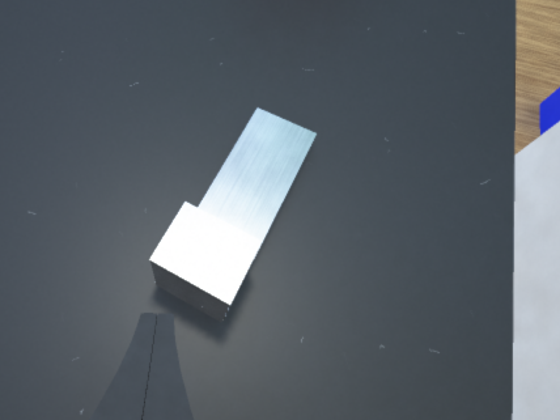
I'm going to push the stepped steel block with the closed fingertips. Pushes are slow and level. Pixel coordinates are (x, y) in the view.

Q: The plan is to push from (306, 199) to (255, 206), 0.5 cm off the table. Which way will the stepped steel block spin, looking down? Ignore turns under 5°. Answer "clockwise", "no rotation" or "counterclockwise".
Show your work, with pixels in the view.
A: In the view, it goes mostly left.
The center of mass is at (226, 228). Projected to the push's height, it's at (224, 236).
The push's line passes above the center of mass.
Pushing left, above the center of mass, turns it counterclockwise.
Answer: counterclockwise
